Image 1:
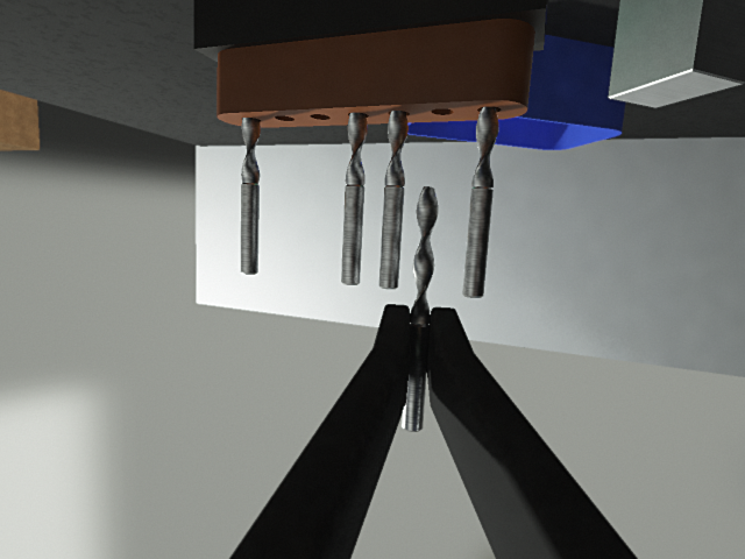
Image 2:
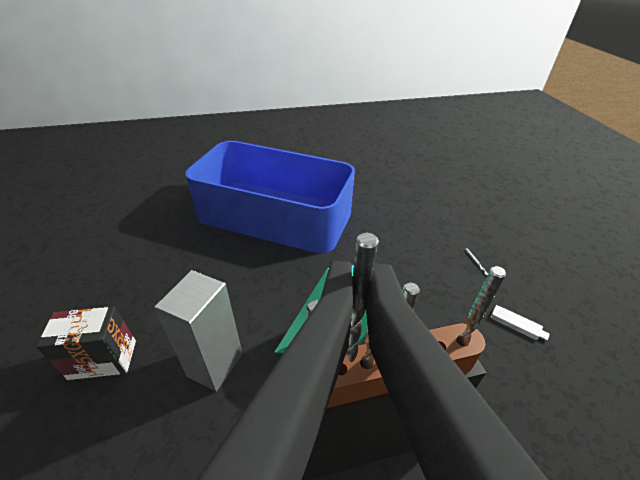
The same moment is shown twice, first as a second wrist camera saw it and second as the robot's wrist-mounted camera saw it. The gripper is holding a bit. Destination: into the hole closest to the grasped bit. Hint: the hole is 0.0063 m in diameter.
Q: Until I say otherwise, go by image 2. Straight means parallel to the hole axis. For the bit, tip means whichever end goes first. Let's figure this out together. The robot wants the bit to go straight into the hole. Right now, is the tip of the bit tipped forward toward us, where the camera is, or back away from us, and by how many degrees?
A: Back away from us, 3 degrees.
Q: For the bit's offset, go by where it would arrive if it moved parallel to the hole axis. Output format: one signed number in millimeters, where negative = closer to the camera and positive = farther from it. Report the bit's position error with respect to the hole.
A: -5.3
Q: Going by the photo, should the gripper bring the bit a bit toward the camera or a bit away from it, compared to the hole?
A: A bit away from the camera, 5.3 mm.
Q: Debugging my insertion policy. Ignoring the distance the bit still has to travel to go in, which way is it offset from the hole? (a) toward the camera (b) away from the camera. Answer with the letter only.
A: a
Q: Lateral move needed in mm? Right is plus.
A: -3.2 mm
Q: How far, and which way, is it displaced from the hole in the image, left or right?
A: 3.2 mm right
